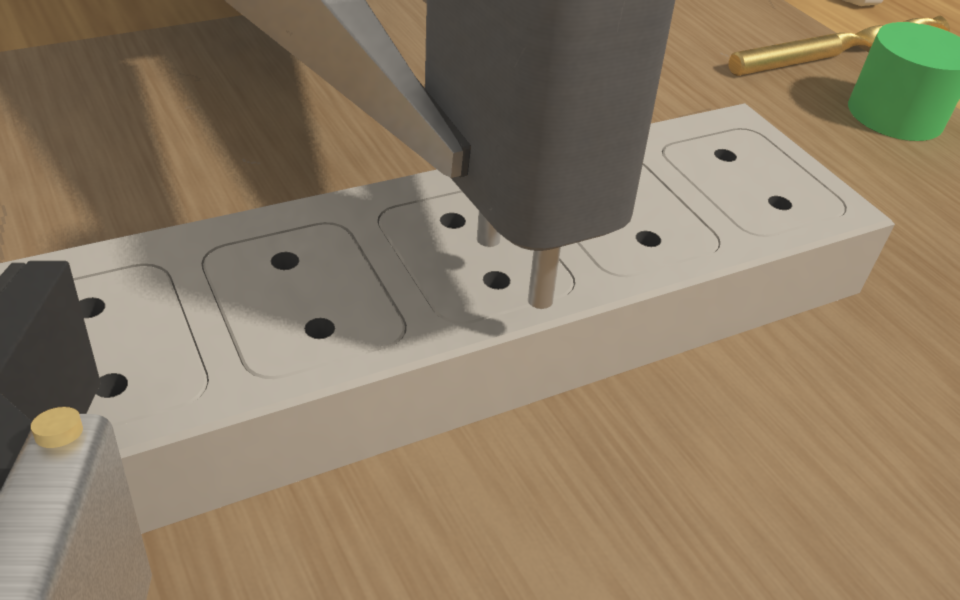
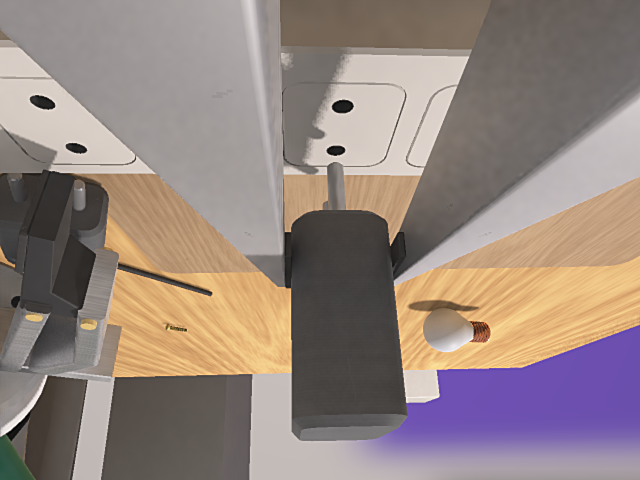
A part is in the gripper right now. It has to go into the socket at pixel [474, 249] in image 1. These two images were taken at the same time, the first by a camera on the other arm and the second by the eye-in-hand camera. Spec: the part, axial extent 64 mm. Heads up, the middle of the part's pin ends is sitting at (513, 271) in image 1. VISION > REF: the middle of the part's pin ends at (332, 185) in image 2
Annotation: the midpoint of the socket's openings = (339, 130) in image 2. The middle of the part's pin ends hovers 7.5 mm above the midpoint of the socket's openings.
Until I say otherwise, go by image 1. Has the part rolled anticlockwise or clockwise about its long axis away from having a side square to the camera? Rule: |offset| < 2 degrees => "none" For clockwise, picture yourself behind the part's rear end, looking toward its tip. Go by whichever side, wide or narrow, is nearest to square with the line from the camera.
Anticlockwise
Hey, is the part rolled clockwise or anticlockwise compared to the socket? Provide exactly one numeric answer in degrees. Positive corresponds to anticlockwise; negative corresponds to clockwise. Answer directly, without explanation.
0
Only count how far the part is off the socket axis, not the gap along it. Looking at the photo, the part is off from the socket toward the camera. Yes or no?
Yes
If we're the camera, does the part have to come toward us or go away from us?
away from us
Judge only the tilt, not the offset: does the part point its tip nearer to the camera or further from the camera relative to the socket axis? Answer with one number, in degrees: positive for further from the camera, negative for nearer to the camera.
-3
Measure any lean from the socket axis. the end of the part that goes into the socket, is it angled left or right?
right
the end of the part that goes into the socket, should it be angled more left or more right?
left
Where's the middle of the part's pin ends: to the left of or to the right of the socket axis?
Right
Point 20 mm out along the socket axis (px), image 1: (483, 163)
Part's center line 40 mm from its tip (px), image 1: (535, 57)
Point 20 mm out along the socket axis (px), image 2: (342, 200)
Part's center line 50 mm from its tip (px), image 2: (340, 368)
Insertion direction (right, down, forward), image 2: [-0.02, -0.92, 0.39]
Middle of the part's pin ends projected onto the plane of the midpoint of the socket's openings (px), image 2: (331, 162)
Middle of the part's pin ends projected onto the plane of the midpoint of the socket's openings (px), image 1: (508, 302)
